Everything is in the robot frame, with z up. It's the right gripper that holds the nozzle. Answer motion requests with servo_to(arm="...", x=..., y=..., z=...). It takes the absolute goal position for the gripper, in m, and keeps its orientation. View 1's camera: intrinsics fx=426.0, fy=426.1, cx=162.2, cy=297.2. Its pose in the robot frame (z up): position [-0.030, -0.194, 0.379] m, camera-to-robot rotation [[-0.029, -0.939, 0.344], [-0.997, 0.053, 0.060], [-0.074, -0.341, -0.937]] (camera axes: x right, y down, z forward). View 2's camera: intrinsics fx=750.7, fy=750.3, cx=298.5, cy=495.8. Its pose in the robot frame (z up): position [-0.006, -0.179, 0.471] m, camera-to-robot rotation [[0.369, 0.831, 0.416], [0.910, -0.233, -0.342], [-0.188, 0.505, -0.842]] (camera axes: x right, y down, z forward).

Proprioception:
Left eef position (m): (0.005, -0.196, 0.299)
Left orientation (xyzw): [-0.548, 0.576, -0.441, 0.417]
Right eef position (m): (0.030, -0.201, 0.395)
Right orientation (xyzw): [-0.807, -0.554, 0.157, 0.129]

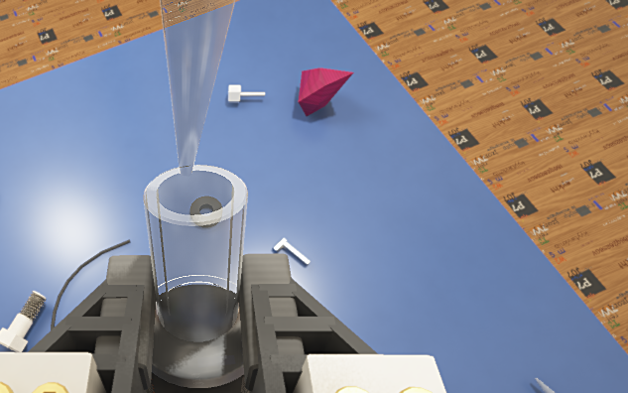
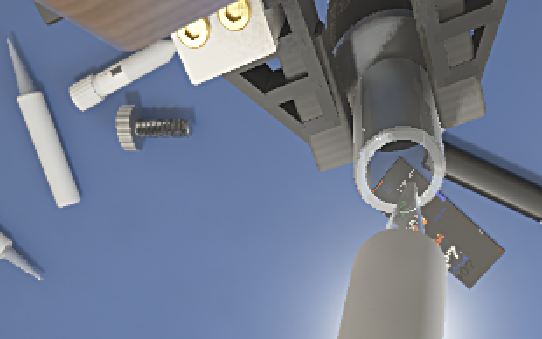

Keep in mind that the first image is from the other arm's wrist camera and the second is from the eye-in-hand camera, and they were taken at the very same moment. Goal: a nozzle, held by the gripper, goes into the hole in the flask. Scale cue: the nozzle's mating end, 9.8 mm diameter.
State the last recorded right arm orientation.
[-0.807, -0.554, 0.157, 0.129]
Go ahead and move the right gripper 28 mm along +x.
servo_to(arm="right", x=0.058, y=-0.201, z=0.395)
